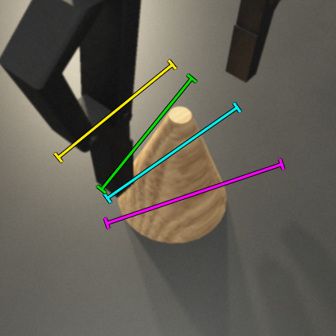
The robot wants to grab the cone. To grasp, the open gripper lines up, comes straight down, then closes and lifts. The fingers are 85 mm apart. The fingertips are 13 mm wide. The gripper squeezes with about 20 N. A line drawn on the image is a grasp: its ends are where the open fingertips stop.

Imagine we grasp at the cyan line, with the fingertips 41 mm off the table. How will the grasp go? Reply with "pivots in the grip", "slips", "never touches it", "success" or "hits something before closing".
success
